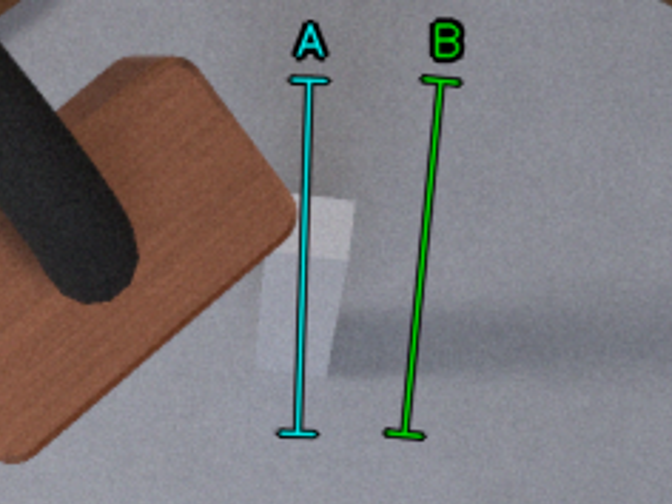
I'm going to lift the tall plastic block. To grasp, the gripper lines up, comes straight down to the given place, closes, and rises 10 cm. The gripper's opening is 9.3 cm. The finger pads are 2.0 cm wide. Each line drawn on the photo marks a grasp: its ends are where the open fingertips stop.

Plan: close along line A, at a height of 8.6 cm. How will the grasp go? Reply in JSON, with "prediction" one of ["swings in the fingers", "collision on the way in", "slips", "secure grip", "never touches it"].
{"prediction": "secure grip"}
